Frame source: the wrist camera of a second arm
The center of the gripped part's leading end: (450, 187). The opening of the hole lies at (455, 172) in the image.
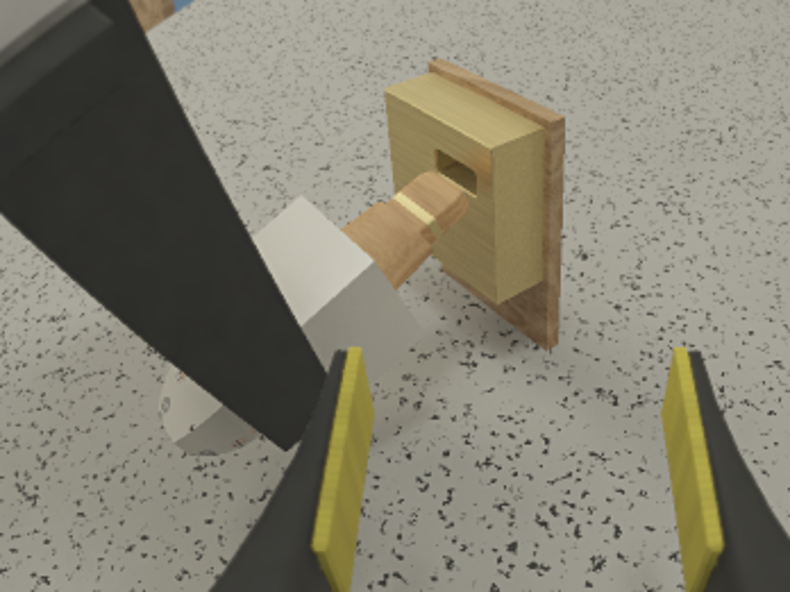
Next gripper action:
Tilt the gripped part's tail end 17° toward the top of the picture and 14° toward the viewer, pivoting on its tip. Move the gripped part 2.7 mm toward the top of the picture and 2.2 mm away from the viewer. Then guide it straight in.
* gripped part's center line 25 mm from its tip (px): (366, 259)
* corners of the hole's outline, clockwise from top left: (434, 148), (475, 172), (476, 197), (436, 172)
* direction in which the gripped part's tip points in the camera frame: [0.72, -0.66, 0.21]
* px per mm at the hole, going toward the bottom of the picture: 4.3
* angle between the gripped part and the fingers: 94°
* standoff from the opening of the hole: 3.8 mm
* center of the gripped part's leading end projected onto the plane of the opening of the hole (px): (464, 181)
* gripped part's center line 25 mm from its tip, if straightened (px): (355, 227)
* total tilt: 22°
